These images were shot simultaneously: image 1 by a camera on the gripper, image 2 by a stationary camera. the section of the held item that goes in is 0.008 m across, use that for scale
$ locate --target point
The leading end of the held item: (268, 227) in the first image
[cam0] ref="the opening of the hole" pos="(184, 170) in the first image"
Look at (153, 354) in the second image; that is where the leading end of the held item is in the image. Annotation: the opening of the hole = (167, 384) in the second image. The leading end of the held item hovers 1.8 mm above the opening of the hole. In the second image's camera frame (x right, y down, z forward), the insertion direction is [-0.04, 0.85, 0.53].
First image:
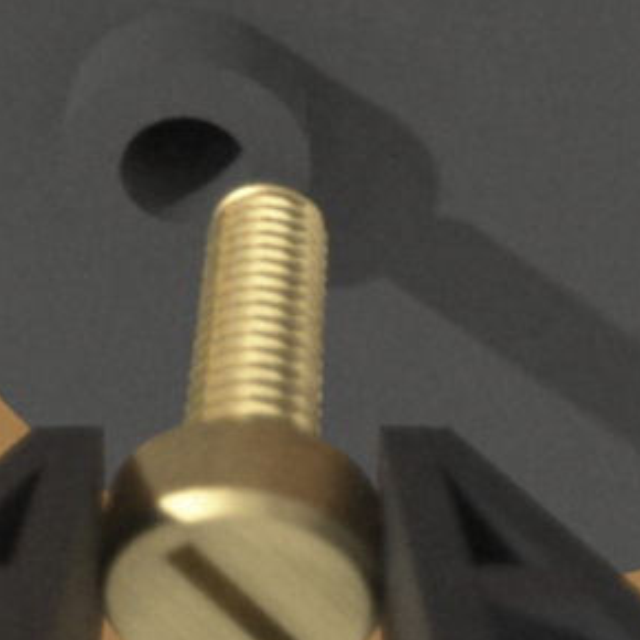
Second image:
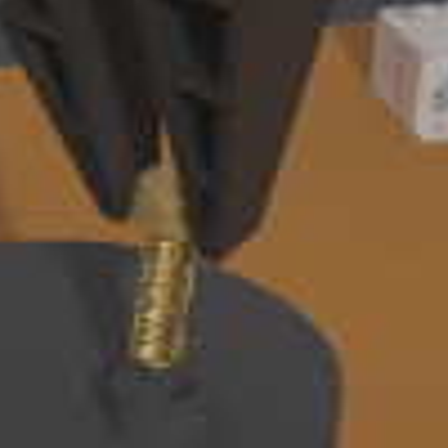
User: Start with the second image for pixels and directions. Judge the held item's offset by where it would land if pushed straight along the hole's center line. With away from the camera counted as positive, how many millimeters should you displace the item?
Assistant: -6.1 mm

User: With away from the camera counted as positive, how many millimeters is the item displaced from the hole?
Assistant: 6.1 mm
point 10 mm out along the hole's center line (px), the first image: (179, 265)
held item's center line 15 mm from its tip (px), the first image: (254, 393)
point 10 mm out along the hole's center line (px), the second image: (172, 328)
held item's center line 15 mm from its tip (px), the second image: (168, 270)
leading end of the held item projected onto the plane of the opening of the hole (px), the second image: (152, 364)
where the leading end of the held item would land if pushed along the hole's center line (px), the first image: (267, 211)
